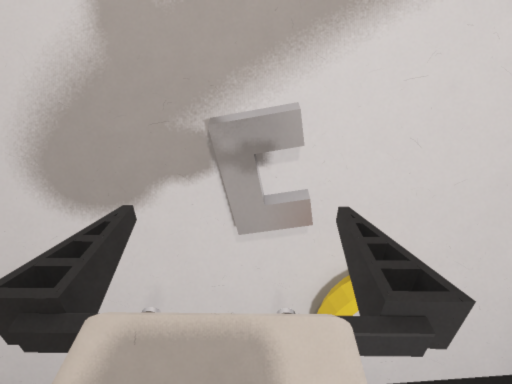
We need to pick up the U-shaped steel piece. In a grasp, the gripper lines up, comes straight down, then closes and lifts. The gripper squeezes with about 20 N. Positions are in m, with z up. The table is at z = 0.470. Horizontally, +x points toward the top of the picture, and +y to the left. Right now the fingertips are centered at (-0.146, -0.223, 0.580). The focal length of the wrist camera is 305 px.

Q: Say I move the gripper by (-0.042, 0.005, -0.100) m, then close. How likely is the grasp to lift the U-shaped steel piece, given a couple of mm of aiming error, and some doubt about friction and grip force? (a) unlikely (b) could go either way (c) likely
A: b
